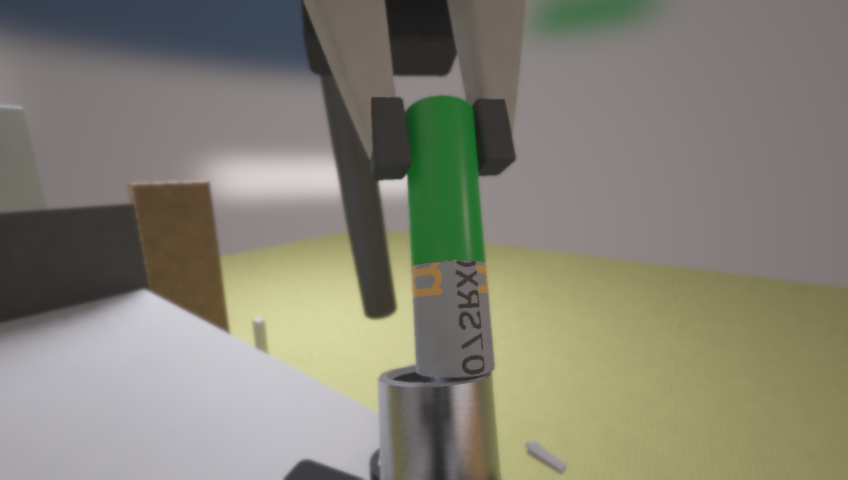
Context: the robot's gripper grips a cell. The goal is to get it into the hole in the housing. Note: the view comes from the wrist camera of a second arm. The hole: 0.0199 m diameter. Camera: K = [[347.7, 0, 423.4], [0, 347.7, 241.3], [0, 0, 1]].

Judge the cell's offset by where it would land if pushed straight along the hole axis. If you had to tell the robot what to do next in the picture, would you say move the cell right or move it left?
I'd say move it left.
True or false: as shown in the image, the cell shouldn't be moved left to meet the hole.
False
